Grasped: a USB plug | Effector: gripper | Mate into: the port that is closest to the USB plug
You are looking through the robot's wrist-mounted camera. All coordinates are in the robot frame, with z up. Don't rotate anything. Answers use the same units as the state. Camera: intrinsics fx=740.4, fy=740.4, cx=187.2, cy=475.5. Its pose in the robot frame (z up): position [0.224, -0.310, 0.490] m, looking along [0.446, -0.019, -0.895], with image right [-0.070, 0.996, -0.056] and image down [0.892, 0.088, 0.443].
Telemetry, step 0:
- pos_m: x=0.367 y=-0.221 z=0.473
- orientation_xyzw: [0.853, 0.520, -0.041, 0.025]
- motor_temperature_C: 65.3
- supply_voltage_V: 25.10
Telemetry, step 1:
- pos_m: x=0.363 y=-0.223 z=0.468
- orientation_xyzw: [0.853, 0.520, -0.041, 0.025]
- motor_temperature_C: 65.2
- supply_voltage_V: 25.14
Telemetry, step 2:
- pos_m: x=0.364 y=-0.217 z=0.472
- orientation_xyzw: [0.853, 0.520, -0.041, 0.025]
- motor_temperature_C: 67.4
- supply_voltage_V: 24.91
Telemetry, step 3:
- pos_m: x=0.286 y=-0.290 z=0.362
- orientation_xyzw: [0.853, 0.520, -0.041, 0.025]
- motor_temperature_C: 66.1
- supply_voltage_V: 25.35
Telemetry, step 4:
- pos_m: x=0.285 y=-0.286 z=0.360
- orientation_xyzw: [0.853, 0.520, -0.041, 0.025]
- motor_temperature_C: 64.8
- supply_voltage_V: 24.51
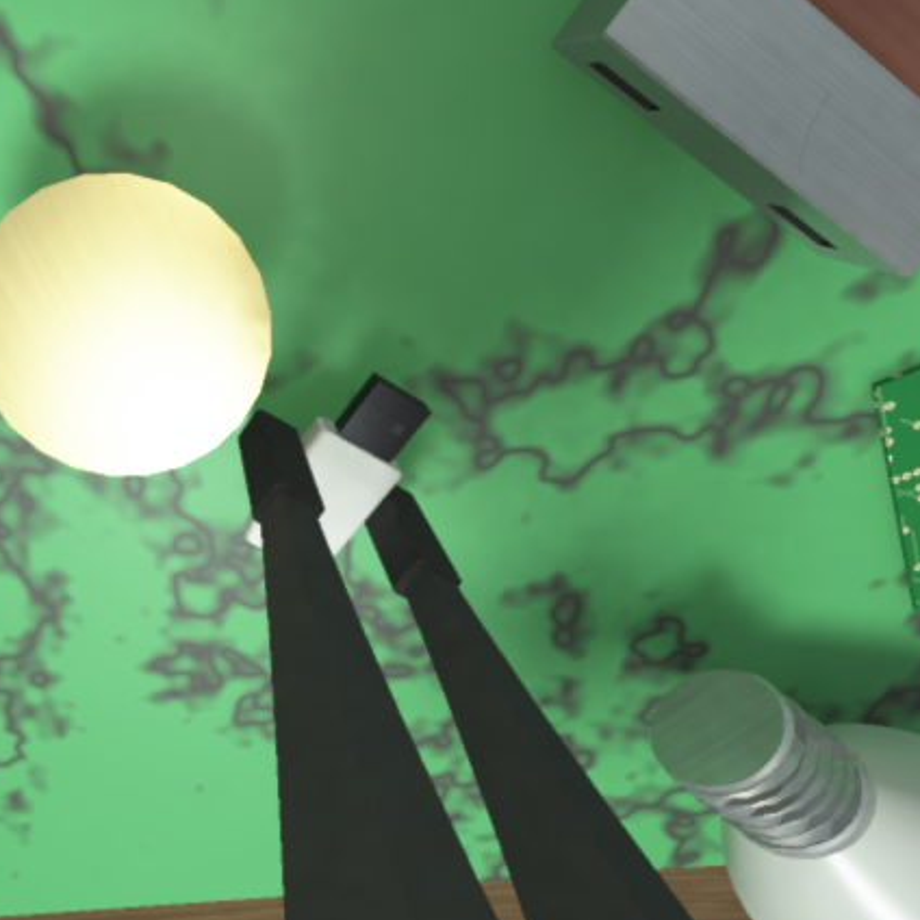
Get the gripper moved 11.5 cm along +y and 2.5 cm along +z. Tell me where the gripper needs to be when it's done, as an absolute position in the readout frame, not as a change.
x=0.285 y=-0.171 z=0.385
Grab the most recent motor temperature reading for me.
64.8 C
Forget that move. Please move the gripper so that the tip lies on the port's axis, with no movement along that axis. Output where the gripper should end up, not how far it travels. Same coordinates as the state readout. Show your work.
Now at x=0.285 y=-0.286 z=0.360
Move by x=-0.001 y=-0.002 z=-0.002
x: 0.285 - 0.001 = 0.284
y: -0.286 - 0.002 = -0.288
z: 0.360 - 0.002 = 0.358
Final answer: x=0.284 y=-0.288 z=0.358
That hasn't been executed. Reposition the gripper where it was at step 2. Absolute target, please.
x=0.364 y=-0.217 z=0.472
